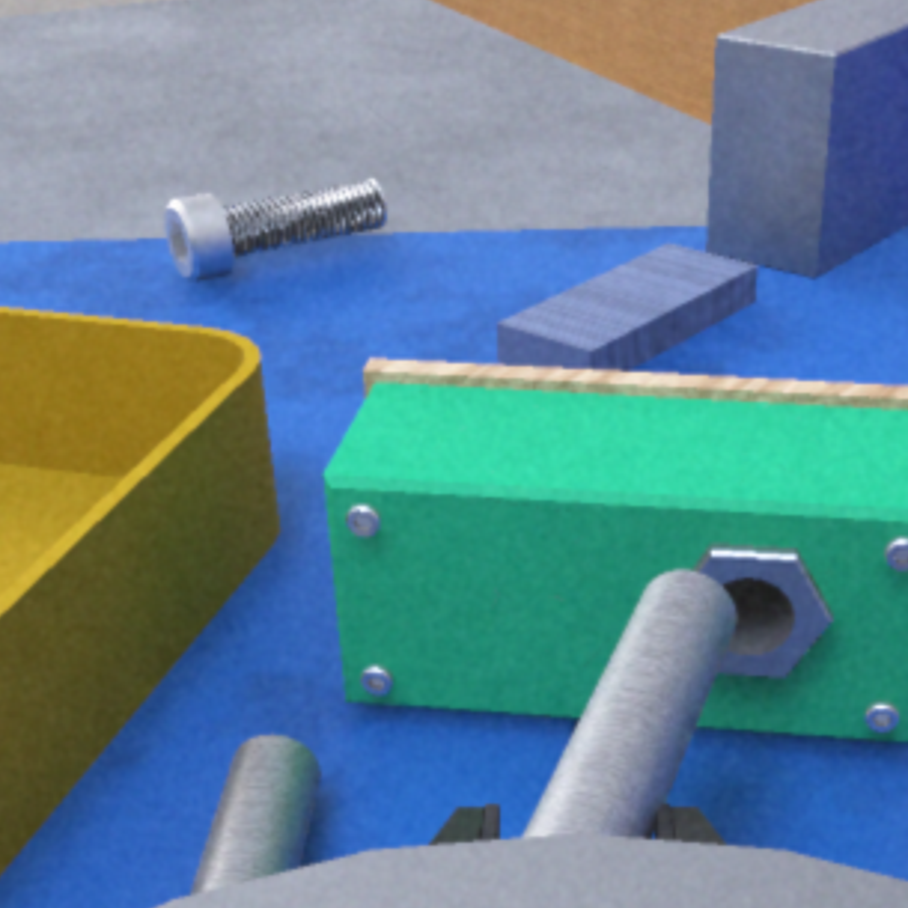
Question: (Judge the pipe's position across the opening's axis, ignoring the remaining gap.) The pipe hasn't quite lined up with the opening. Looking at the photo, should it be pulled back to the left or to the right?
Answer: It should be pulled back to the right.
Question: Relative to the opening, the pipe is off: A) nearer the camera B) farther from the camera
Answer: A
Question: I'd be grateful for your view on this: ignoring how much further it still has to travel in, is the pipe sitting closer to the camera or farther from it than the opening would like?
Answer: closer
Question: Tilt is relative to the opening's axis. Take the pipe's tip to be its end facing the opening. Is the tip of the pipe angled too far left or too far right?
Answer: Too far right
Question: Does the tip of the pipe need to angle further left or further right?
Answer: Further left
